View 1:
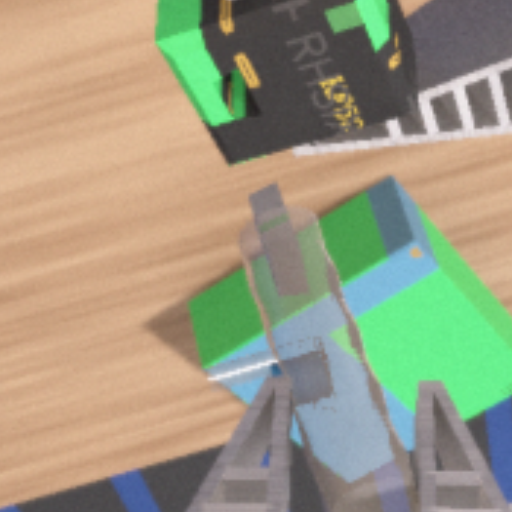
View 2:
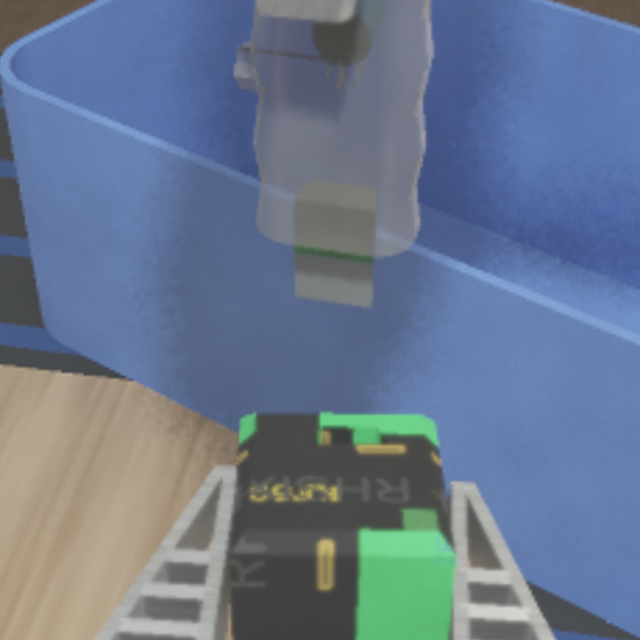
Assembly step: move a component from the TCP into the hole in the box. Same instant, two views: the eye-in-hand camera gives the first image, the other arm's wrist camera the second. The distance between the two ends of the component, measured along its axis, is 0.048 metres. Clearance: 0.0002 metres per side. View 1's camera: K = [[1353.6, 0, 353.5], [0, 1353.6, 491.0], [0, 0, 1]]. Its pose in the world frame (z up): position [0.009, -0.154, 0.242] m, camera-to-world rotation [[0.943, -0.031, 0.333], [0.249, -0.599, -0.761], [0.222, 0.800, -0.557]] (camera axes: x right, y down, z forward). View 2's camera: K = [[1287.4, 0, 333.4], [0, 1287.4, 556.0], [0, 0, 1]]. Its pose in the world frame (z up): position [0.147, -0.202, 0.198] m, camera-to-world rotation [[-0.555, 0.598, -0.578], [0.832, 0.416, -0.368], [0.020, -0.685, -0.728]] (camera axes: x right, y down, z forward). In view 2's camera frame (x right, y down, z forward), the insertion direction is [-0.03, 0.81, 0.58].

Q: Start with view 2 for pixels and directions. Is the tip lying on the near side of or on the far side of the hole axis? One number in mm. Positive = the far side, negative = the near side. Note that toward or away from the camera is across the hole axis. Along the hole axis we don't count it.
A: -3.4
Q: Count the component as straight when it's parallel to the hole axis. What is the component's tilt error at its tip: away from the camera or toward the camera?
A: The tip is off by 14° away from the camera.
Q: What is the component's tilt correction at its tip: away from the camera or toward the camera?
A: The tip needs 14° toward the camera.
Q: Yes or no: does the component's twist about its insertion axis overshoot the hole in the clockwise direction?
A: Yes
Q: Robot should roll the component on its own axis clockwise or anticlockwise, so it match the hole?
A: anticlockwise
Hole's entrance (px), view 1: x=236, y=96
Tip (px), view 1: x=266, y=208
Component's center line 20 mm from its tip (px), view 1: x=308, y=326
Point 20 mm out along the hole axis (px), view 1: x=234, y=212
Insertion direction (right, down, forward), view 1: [-0.03, -0.85, 0.52]
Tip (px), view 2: x=336, y=291
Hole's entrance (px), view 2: x=349, y=435
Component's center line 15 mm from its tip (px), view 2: x=339, y=162
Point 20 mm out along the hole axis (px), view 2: x=356, y=267
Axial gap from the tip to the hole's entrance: 18.7 mm
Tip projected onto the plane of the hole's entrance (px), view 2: x=332, y=449
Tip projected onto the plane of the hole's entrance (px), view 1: x=266, y=101
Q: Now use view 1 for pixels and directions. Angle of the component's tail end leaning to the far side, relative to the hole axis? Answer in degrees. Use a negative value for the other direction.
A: -5
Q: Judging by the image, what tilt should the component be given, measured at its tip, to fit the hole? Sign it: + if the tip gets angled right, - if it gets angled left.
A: 14°
